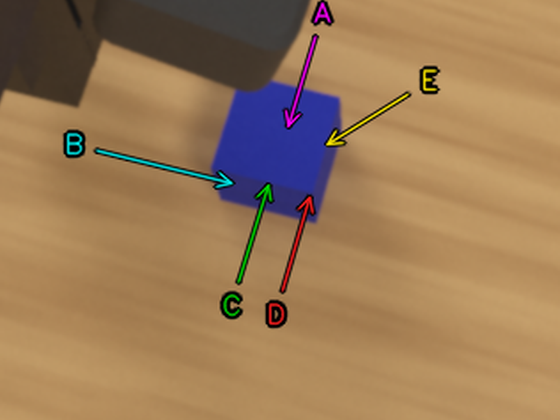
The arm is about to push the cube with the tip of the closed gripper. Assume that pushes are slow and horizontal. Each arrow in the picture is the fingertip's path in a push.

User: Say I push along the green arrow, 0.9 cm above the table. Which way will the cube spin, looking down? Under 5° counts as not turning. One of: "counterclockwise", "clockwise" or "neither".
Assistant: neither
